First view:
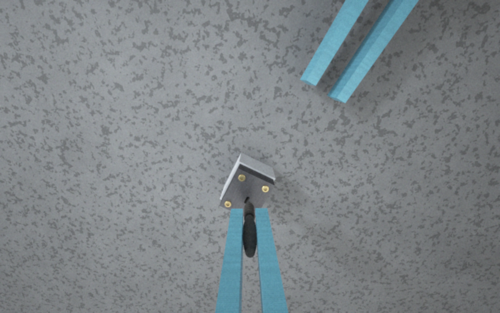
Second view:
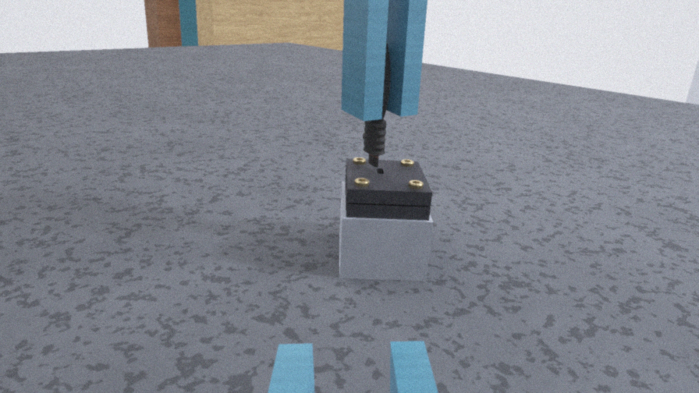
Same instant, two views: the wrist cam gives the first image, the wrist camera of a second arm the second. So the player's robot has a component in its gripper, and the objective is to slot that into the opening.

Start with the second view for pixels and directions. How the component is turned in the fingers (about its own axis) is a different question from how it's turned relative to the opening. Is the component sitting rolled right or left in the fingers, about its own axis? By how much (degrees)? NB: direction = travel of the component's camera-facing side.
Unclear from this view: somewhere between 5.0 deg left and 27.0 deg right. A closer look or another angle would help.
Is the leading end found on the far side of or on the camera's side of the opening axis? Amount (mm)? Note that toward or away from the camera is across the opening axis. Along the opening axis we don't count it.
far side, 1.4 mm
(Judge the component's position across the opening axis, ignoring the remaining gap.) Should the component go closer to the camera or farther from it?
Closer
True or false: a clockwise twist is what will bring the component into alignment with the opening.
True
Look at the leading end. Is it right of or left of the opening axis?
left
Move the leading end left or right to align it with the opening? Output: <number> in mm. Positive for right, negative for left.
3.1
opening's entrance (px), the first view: (246, 200)
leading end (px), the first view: (249, 204)
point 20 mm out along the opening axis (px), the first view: (245, 215)
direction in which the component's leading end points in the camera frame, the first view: [-0.01, -0.28, 0.96]
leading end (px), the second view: (373, 164)
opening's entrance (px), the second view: (380, 171)
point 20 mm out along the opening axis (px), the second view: (383, 123)
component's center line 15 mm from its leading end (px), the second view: (375, 129)
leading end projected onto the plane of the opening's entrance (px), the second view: (372, 169)
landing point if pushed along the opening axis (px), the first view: (249, 203)
